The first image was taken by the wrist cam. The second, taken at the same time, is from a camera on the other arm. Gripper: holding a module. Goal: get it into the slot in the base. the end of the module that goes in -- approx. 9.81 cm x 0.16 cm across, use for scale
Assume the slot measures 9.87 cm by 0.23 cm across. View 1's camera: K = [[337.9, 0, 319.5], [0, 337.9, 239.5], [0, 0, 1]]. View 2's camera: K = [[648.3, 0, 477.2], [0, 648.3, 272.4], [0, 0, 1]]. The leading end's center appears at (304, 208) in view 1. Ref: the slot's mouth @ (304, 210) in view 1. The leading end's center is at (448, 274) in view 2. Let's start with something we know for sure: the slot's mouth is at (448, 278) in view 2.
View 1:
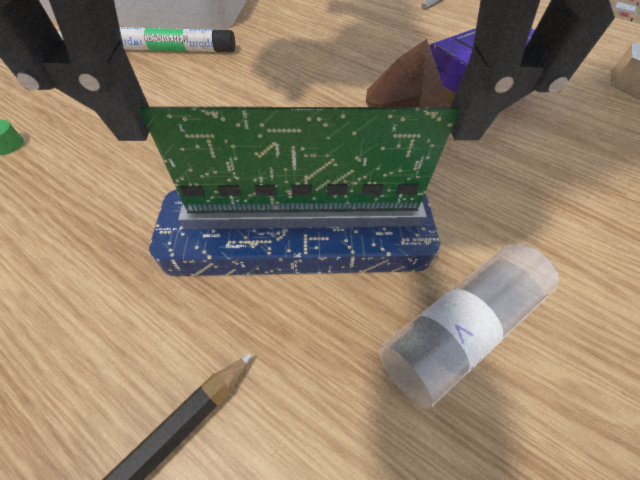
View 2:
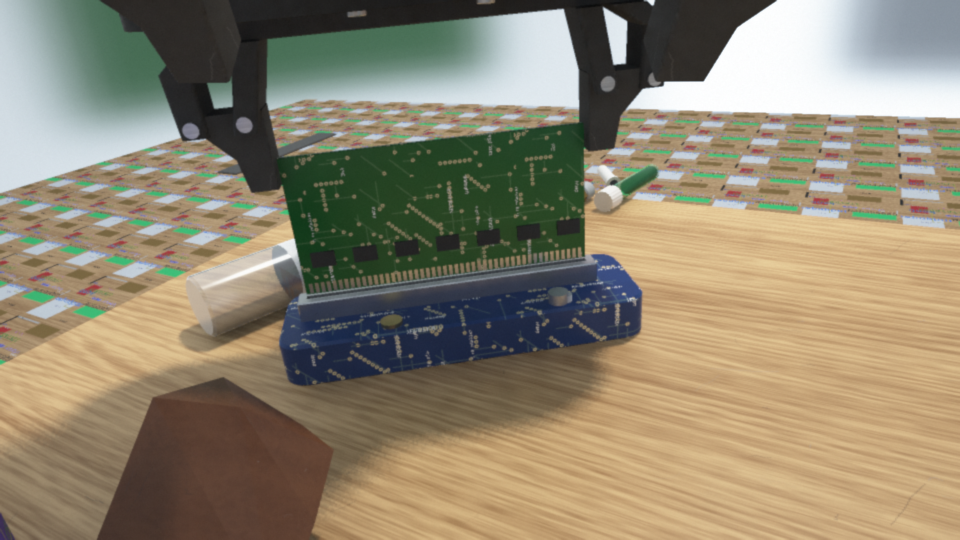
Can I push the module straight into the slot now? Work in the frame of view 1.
Yes. It's lined up and straight, so push it straight in.
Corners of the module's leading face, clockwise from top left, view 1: (193, 207), (412, 205), (412, 208), (192, 210)
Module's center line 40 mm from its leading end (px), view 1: (303, 129)
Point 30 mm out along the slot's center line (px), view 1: (303, 156)
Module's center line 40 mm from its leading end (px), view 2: (435, 163)
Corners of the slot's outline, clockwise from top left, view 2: (312, 295), (579, 258), (581, 261), (312, 298)
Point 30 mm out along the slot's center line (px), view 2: (439, 197)
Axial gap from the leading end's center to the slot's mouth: 1.3 mm
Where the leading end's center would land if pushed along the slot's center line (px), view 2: (448, 278)
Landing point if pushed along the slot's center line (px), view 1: (304, 210)
